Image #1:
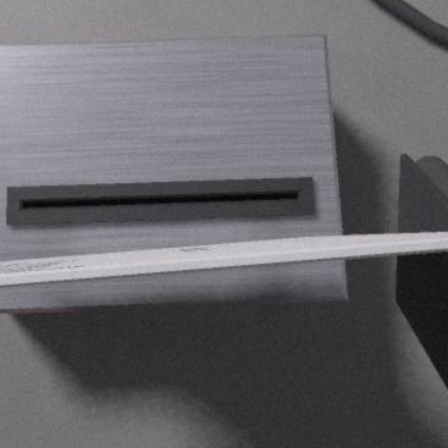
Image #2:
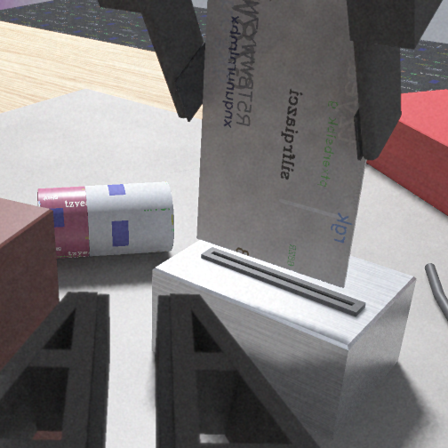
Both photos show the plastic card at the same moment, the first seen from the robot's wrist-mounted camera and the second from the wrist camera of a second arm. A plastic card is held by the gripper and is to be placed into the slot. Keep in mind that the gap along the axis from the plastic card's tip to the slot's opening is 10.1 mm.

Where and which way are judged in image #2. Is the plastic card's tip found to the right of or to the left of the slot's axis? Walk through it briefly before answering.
Leading end at (266,261), slot at (278,276)
Gap along the axis ≈ 10.1 mm
Pushed straight in, it lands at (263,287)
Its miss has a component of 13.7 px left
Scale that way ≈ 2.99 px/mm
Offset = 13.7 / 2.99 = 4.6 mm
=> left
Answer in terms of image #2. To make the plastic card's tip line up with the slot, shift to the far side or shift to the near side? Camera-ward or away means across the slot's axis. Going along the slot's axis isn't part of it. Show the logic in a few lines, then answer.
Leading end at (266,261), slot at (278,276)
Gap along the axis ≈ 10.1 mm
Pushed straight in, it lands at (263,287)
Its miss has a component of 12.6 px to the near side
Scale that way ≈ 1.5 px/mm
Offset = 12.6 / 1.5 = 8.4 mm
=> far side
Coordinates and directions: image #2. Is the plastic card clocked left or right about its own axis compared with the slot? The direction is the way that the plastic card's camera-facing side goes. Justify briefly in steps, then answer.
Across its leading end, its midline runs from (200,239) to (339,286)
Matched to the slot, that would run from (202,238) to (338,288)
So it's rolled about 3° right
=> right
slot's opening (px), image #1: (161,200)
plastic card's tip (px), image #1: (162,251)
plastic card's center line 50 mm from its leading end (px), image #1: (166,256)
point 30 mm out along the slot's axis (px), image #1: (162,189)
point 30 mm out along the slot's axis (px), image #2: (287,197)
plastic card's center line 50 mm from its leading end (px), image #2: (281,114)
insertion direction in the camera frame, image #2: [0.00, 0.87, 0.50]
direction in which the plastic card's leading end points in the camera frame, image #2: [0.00, 0.86, 0.51]
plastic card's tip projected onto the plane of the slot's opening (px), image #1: (161,250)
